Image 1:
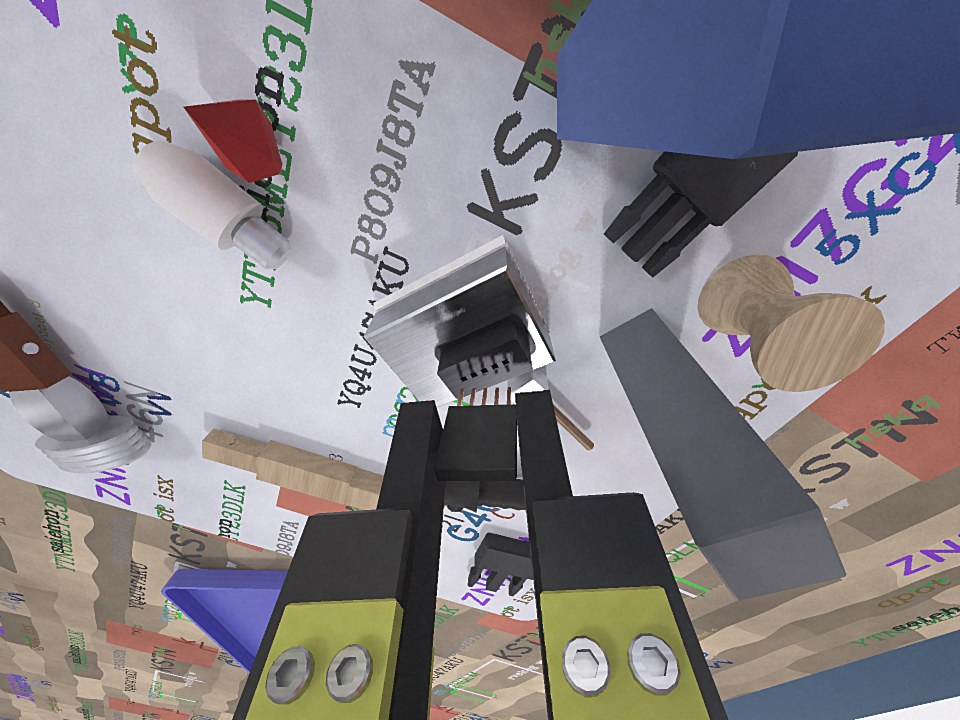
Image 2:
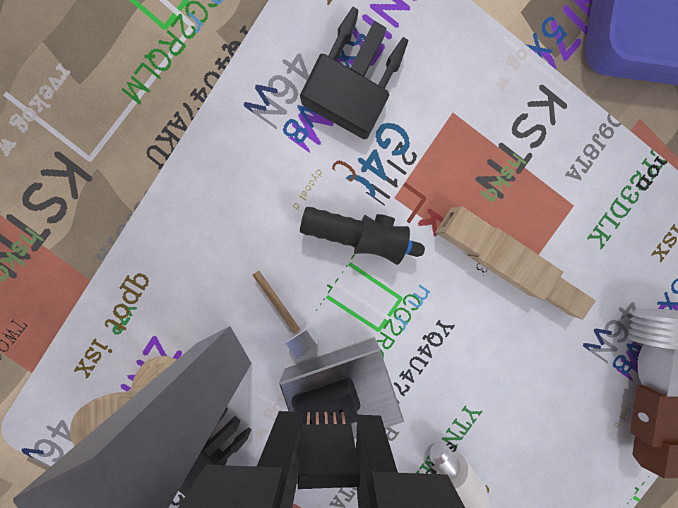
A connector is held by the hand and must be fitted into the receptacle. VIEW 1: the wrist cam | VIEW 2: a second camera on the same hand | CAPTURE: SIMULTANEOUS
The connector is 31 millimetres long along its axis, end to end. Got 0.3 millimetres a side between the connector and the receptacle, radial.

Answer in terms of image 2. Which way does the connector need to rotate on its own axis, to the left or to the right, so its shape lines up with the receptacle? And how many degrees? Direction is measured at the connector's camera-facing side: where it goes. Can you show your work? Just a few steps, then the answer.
Across its tip, its midline runs from (307, 413) to (343, 413)
Matched to the receptacle, that would run from (308, 420) to (342, 406)
So it's rolled about 21° to the right
Answer: left, 21°

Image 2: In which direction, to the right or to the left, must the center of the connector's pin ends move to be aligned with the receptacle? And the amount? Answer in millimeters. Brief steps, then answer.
Tip at (325, 413), receptacle at (325, 417)
Gap along the axis ≈ 3.6 mm
Pushed straight in, it lands at (325, 408)
Its miss has a component of 0.2 px to the right
Scale that way ≈ 2.33 px/mm
Offset = 0.2 / 2.33 = 0.1 mm
Answer: left, 0.1 mm

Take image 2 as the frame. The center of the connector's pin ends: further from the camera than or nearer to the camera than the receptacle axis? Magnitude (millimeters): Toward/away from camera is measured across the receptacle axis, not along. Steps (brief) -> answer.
Image 2: tip at (325, 413), receptacle at (325, 417)
Image 1: tip at (485, 389), receptacle at (484, 371)
Let g be the gap along the axis, d the offset away from image 2's camera, and s the offset to the right in image 2
s ≈ 0.1 mm
In image 2 it looks -1.4 mm out along the axis: 0.54 g + 0.84 d = -1.4
In image 1 it looks 5.3 mm out along the axis: 0.62 g - 0.78 d + 0.1 s = 5.3
Solving: g = 3.6 mm, d = -4.0 mm
Answer: nearer, 4.0 mm

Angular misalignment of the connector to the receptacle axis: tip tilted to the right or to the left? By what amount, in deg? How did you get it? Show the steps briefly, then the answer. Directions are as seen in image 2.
Tip at (325, 413)
30 mm back along its center line: (329, 480)
If it were straight, that would be at (322, 477)
The difference has a component of 7.0 px to the right
At about 3.36 px/mm, that's 7.0 / 3.36 = 2.1 mm
Its rear end leans asin(2.1 / 30) = 4° that way, so its tip points to the left
Answer: left, 4°

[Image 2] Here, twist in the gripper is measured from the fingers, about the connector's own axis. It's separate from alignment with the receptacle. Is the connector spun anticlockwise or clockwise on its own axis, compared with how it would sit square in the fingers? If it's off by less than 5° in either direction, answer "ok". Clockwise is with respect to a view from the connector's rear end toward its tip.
ok

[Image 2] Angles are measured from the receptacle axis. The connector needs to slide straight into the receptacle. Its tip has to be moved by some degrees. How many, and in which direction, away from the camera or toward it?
2 degrees, away from the camera.
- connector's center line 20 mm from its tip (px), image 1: (479, 440)
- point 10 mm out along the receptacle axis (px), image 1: (484, 393)
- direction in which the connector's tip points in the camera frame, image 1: [0.09, -0.58, 0.81]
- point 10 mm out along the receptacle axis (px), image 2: (324, 433)
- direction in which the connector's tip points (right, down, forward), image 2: [-0.09, -0.04, 1.00]
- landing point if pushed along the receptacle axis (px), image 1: (485, 381)
